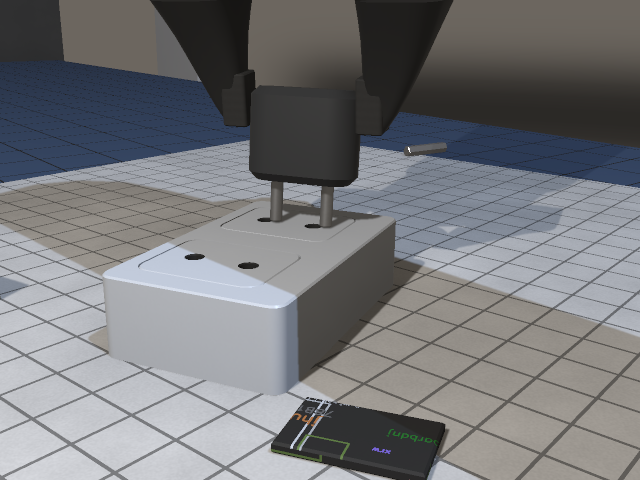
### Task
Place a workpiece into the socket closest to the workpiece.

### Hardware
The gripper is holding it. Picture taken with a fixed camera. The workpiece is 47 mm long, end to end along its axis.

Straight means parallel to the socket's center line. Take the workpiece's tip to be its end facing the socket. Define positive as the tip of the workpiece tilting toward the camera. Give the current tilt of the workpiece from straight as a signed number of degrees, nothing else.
5
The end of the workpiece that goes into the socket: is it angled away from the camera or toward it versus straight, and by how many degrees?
Toward the camera, 5°
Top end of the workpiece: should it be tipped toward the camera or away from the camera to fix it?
toward
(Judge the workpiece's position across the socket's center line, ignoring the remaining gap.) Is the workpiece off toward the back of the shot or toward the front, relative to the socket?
Toward the front
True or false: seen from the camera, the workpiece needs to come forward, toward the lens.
False
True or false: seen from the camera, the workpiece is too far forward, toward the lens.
True
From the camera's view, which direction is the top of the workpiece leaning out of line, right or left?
Right
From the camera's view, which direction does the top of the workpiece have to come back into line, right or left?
Left
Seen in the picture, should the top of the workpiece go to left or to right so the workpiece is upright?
left
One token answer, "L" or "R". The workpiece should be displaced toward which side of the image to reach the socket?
L
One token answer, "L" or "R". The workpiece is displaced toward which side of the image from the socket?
R
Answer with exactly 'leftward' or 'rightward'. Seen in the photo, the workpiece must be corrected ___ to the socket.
leftward
